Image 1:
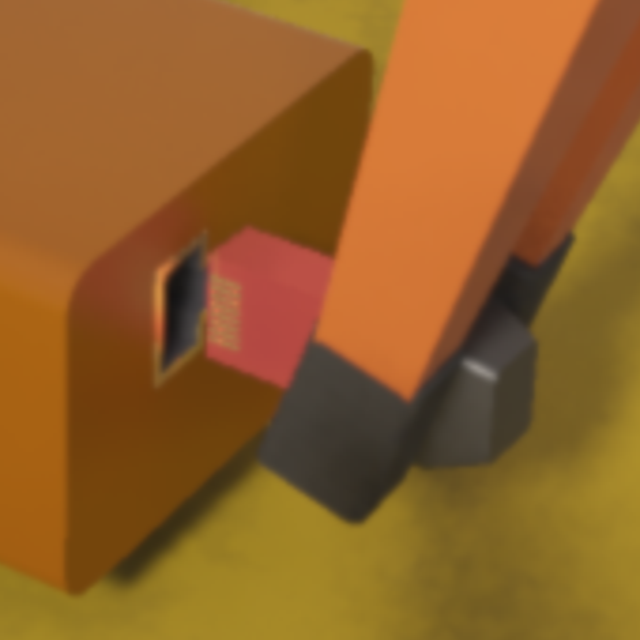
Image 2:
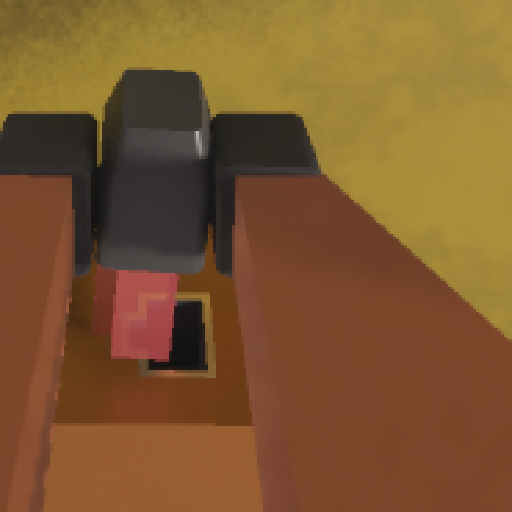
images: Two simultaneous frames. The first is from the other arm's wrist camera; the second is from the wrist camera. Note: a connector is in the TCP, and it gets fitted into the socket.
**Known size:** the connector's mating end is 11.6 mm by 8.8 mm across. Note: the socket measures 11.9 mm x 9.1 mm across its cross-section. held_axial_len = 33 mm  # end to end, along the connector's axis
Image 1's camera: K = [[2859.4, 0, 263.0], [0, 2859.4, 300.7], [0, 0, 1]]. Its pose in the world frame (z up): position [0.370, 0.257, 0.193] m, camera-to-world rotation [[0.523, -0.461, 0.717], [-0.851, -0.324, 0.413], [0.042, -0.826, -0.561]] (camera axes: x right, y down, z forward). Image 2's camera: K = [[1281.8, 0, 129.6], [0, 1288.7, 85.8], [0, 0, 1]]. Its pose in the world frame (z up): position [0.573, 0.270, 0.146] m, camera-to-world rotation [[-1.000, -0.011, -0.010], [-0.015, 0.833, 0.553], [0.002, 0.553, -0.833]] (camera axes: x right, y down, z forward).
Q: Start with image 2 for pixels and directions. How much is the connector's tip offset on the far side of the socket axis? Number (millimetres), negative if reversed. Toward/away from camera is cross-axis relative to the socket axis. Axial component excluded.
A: -0.9

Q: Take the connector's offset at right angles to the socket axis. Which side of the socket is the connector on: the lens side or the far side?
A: the lens side

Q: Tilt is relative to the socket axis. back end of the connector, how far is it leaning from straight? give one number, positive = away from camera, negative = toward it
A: -2°

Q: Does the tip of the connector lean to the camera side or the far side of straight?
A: It leans to the far side, by 2°.

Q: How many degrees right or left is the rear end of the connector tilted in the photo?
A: 3° right.

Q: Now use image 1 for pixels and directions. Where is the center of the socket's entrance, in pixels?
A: [180, 309]

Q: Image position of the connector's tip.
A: [225, 291]

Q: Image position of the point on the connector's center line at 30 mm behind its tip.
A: [488, 392]

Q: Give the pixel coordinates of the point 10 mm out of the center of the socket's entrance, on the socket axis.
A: [267, 343]

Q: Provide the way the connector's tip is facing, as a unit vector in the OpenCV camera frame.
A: [-0.82, -0.32, 0.47]

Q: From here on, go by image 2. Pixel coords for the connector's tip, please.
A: [139, 323]

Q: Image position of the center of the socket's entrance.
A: [175, 334]

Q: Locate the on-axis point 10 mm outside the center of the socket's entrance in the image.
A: [178, 270]

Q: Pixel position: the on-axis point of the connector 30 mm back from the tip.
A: [160, 119]

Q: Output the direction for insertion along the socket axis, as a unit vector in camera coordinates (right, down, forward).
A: [-0.01, 0.83, 0.55]

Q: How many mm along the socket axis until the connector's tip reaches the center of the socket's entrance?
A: 2.4 mm

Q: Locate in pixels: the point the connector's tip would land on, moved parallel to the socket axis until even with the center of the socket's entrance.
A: [139, 337]

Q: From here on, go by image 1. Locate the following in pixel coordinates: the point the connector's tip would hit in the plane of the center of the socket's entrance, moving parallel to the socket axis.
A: [204, 283]

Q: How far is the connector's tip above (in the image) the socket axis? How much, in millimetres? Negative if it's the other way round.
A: 3.3
